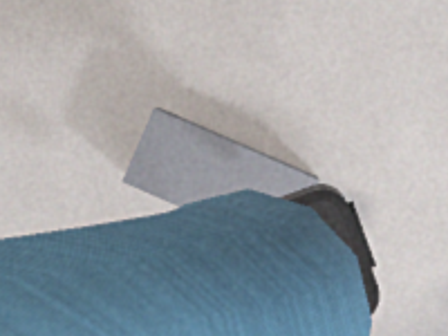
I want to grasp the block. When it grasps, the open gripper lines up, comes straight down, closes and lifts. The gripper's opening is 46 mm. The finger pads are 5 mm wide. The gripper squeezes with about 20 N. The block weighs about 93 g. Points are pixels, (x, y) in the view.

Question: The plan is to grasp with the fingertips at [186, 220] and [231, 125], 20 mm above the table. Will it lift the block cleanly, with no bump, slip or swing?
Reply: Yes
